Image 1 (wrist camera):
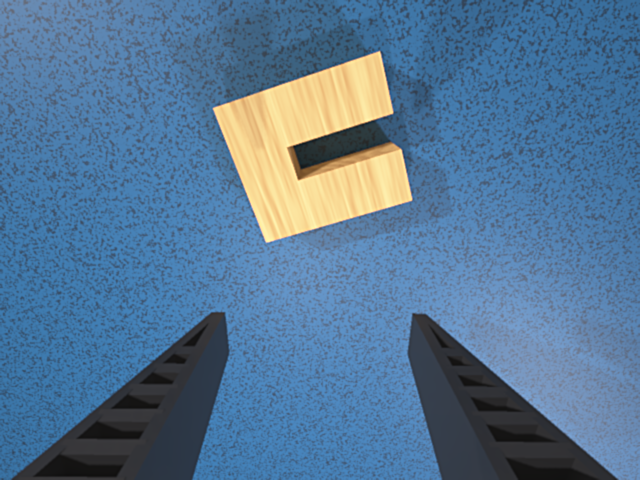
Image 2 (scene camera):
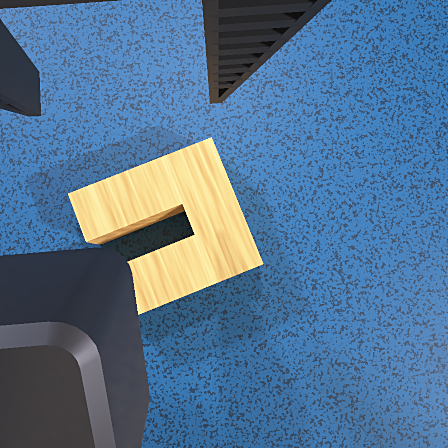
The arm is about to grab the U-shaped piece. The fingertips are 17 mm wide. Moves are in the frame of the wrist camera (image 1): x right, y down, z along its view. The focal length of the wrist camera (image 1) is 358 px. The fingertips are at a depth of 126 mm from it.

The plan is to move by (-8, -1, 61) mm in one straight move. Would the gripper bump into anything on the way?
No.

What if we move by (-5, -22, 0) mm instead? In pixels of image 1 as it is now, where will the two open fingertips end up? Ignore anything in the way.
(212, 271) and (395, 272)

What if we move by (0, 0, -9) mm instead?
(220, 340) and (416, 341)

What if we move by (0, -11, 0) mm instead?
(227, 300) and (409, 301)

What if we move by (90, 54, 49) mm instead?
(437, 417) and (568, 418)

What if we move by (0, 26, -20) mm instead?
(210, 436) and (426, 437)

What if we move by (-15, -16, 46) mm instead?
(220, 274) and (354, 275)

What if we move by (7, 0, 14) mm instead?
(253, 323) and (417, 324)
